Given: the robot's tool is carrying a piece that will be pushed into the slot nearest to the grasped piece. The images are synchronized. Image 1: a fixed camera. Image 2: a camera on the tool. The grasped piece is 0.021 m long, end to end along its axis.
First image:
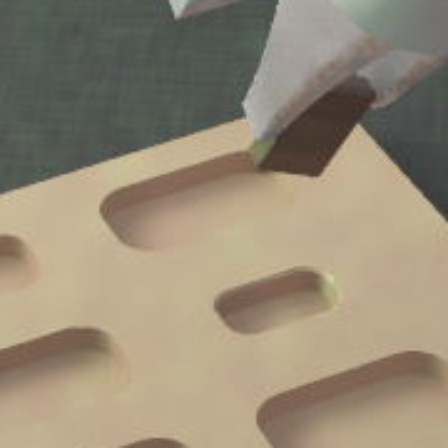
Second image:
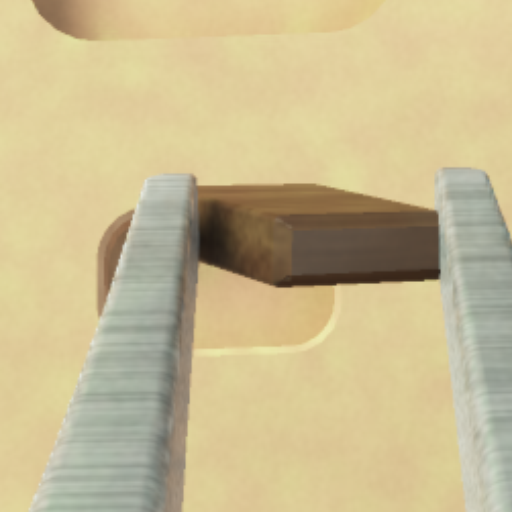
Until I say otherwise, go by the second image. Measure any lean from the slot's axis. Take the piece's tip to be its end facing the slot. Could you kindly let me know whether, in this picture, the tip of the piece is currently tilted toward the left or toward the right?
The tip is tilted toward the left.
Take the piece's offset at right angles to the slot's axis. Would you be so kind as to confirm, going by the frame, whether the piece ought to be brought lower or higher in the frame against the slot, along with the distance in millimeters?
Lower, 3.2 mm
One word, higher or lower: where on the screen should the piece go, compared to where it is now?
lower
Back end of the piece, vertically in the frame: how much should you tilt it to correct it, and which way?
12°, up
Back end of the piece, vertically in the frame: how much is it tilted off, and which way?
12°, down
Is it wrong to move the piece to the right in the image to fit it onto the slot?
Yes
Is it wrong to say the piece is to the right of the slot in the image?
No
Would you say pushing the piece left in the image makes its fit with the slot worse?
No
